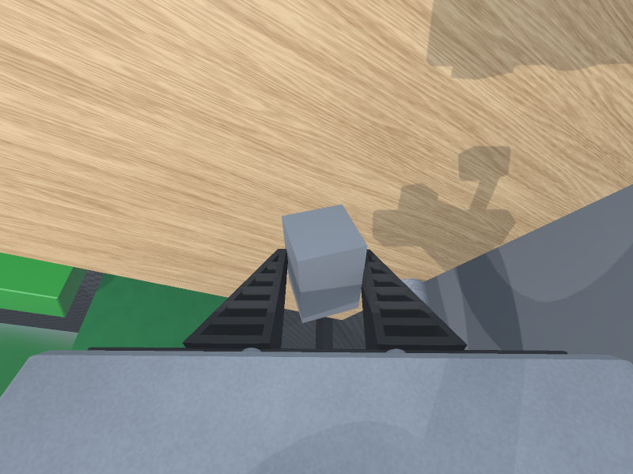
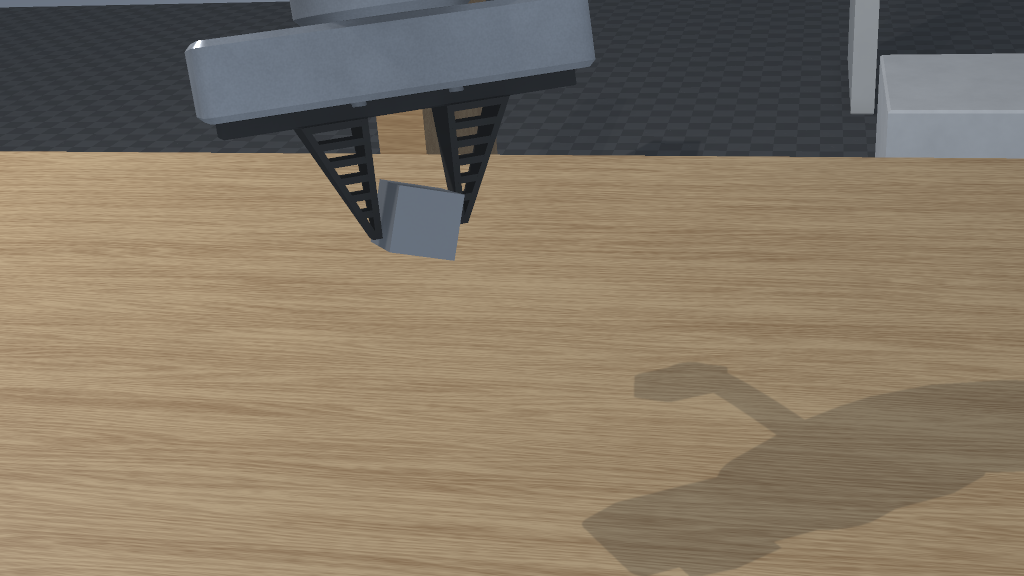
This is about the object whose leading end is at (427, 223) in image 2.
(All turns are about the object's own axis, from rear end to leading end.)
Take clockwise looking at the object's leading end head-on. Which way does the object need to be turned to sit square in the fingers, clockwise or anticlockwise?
anticlockwise

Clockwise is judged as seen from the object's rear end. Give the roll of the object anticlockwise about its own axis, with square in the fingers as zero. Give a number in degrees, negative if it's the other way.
17.8

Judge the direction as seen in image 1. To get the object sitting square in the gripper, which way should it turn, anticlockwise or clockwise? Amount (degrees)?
clockwise, 17.8 degrees
